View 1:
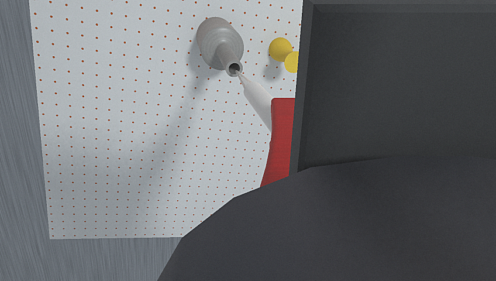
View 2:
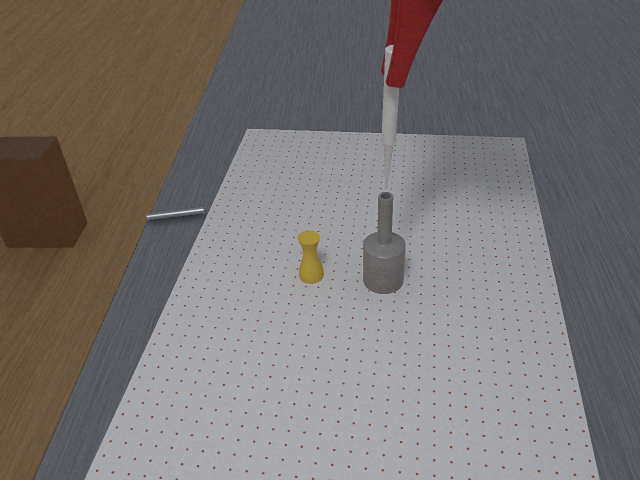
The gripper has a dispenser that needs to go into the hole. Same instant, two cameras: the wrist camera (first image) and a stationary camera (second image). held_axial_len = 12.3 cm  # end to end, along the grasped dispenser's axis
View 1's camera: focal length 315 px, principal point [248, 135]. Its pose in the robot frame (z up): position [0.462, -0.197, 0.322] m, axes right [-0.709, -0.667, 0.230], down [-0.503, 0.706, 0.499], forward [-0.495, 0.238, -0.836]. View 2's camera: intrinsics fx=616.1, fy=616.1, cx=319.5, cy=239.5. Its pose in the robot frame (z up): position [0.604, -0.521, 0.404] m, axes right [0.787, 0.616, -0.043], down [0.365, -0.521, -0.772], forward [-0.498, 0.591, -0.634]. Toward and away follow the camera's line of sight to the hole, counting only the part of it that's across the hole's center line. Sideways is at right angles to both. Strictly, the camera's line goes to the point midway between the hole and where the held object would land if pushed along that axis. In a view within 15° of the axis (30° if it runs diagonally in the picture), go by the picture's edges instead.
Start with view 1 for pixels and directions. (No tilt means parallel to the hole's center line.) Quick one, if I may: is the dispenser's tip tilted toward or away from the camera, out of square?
Away
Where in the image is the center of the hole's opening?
[234, 68]
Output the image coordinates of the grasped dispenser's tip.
[236, 71]
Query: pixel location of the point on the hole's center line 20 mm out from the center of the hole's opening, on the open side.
[240, 78]
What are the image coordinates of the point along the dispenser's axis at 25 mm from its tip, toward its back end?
[244, 80]
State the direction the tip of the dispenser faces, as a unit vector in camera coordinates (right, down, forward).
[-0.23, -0.41, 0.88]
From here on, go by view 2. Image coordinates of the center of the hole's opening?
[385, 196]
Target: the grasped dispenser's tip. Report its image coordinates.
[386, 188]
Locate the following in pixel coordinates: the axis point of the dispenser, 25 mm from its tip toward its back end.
[387, 164]
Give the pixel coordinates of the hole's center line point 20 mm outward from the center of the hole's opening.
[386, 175]
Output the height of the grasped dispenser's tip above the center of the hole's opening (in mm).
7.6
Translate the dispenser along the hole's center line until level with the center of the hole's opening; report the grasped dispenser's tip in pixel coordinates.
[385, 196]
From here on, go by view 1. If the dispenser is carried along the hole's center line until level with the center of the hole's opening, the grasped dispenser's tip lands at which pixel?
[234, 67]
